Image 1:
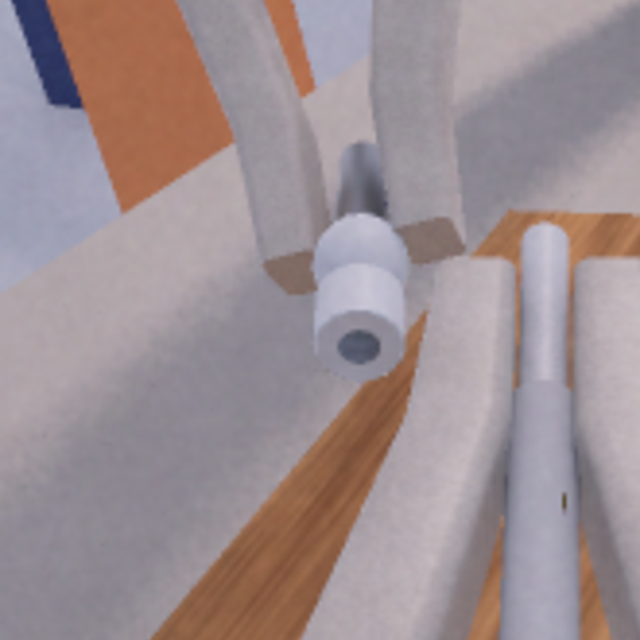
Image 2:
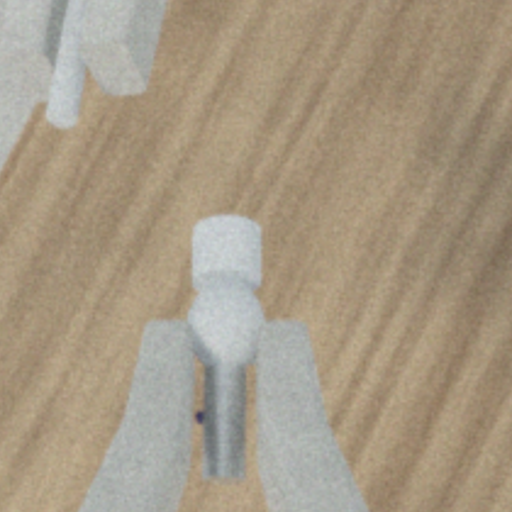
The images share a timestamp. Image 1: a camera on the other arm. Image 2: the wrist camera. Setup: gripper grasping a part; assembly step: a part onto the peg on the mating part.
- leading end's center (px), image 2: (227, 229)
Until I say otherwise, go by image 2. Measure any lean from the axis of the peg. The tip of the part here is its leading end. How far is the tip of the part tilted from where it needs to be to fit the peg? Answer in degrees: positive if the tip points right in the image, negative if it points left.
-5.7°
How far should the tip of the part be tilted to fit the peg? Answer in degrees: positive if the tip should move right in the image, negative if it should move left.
+5.7°
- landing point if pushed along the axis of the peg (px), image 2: (232, 186)
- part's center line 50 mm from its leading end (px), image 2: (223, 476)
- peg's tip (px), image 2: (61, 118)
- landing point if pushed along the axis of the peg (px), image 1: (352, 393)
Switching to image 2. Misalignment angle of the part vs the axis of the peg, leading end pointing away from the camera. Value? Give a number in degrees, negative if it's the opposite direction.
-0.7
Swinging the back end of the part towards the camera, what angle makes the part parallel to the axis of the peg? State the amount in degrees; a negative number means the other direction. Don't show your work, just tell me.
0.7
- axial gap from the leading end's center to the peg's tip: 9.8 mm
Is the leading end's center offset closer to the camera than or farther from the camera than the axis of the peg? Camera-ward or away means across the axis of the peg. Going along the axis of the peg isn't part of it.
farther
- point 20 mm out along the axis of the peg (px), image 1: (546, 152)
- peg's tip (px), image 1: (545, 241)
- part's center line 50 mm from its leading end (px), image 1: (363, 164)
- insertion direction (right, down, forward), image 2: [0.14, -0.94, 0.30]
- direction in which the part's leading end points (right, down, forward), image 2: [0.04, -0.96, 0.29]
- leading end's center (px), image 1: (359, 347)
